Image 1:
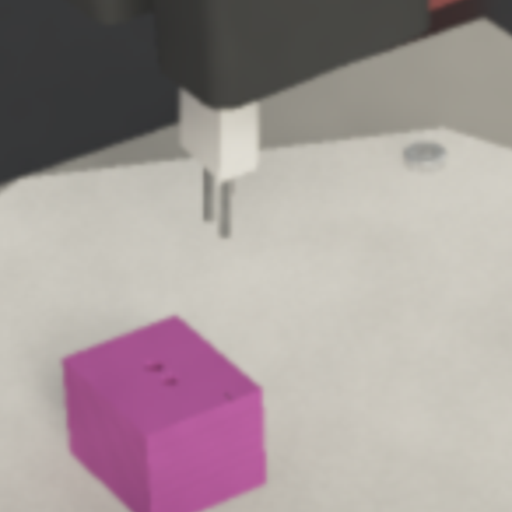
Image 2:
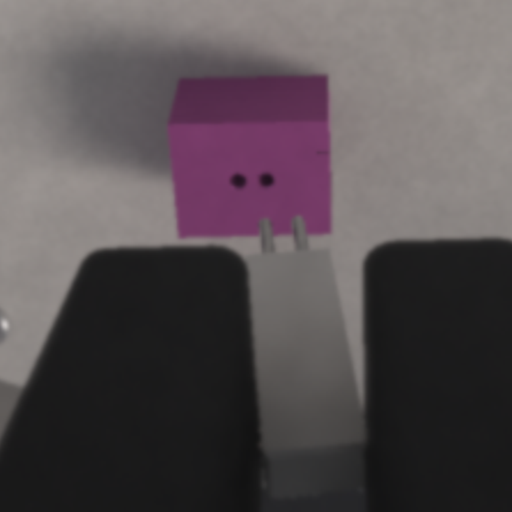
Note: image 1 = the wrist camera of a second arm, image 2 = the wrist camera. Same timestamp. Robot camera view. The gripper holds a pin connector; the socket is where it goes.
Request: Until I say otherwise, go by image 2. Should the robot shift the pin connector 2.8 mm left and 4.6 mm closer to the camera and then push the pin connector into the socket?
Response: No. That move goes the wrong way. Tilt the pin connector's tail end 6° left, pivoting on its tip. Move the pin connector 2.8 mm left and 4.6 mm farther from the camera. Then guide it straight in.
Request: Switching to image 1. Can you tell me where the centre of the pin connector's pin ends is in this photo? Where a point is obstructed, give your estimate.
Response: (217, 227)
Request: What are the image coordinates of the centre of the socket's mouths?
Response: (161, 373)
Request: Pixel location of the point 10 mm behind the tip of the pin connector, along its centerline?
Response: (218, 129)
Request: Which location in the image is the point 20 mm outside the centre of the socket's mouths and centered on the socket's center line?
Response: (149, 174)
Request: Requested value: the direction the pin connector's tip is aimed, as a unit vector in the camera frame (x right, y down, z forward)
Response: [-0.08, 0.79, 0.60]
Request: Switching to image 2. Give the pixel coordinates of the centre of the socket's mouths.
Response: (251, 181)
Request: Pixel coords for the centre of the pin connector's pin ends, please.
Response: (281, 222)
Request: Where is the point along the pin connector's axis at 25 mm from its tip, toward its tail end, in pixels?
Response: (310, 426)
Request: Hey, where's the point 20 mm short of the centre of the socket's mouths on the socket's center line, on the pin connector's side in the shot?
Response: (238, 305)
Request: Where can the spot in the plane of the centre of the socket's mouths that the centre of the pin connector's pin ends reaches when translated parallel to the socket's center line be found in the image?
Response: (286, 137)
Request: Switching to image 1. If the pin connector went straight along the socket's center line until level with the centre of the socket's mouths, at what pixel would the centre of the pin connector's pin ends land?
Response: (224, 374)
